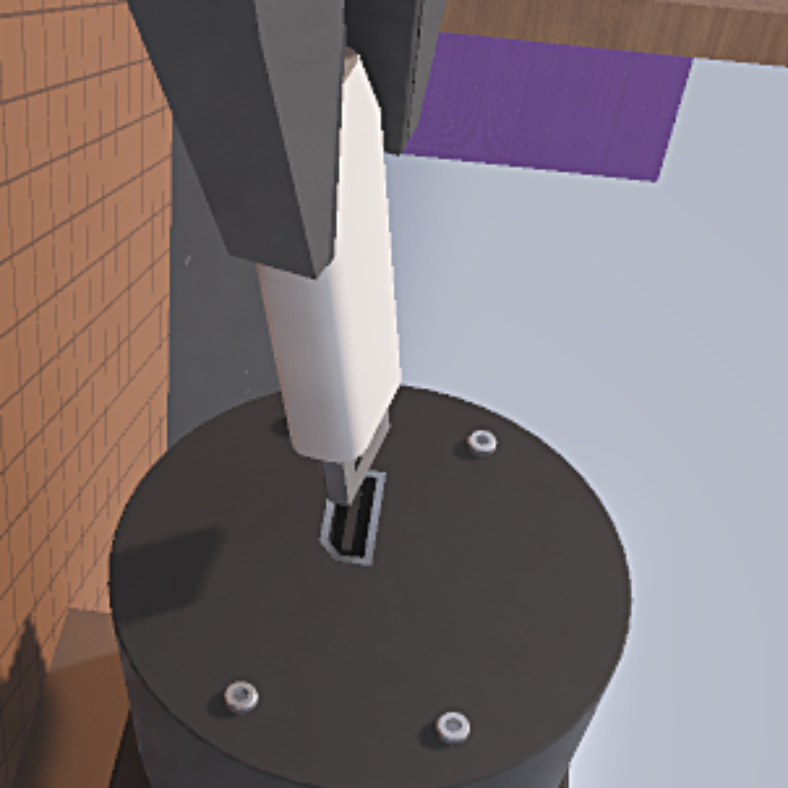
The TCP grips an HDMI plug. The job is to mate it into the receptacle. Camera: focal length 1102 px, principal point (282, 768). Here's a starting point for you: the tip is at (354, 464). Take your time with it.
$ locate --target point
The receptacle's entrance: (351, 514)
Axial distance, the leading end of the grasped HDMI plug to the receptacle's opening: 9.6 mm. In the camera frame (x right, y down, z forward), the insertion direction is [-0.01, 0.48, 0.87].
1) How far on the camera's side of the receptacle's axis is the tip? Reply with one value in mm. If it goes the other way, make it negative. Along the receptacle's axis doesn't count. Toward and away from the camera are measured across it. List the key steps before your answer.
Tip at (354, 464), receptacle at (351, 514)
Gap along the axis ≈ 9.6 mm
Pushed straight in, it lands at (349, 515)
Its miss has a component of 0.7 px closer to the camera
Scale that way ≈ 5.53 px/mm
Offset = 0.7 / 5.53 = 0.1 mm
=> 0.1
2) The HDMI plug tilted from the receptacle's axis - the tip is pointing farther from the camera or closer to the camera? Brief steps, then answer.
If it were straight, the HDMI plug would be seen about 45° from end-on
It's seen about 44° from end-on
Its tail end leans 45 - 44 = 1° closer to the camera, so its tip points farther from the camera
=> Farther
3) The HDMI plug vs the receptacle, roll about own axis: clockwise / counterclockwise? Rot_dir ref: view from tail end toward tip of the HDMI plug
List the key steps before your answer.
Across its tip, its midline runs from (338, 460) to (370, 467)
Matched to the receptacle, that would run from (337, 464) to (371, 464)
So it's rolled about 15° clockwise
=> Clockwise
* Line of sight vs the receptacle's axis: 42 degrees
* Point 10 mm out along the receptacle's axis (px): (357, 461)
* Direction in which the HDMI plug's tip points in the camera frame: [0.15, 0.47, 0.87]
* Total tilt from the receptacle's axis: 10 degrees
